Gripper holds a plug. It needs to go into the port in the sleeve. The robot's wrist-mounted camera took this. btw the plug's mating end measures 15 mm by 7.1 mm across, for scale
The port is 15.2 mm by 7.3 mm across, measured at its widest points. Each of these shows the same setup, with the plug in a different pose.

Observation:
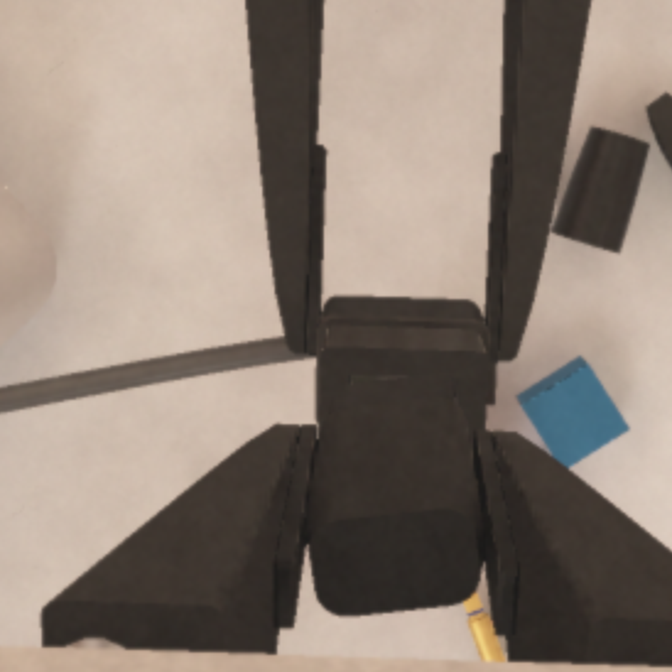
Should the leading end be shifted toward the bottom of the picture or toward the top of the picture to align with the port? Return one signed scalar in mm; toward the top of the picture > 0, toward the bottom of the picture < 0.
-3
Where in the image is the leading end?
(395, 404)
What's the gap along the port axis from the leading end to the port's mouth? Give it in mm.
Hard to tell when looking along the axis: roughly 6 to 23 mm. A side view would settle it.

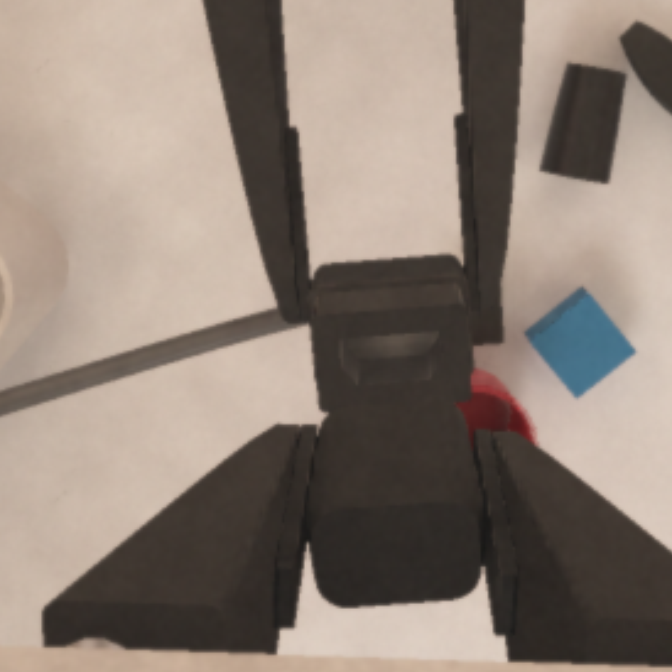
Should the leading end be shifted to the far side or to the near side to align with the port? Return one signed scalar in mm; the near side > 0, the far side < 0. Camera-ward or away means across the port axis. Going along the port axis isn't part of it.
0
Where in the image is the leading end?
(393, 408)
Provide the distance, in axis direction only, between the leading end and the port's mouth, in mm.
24
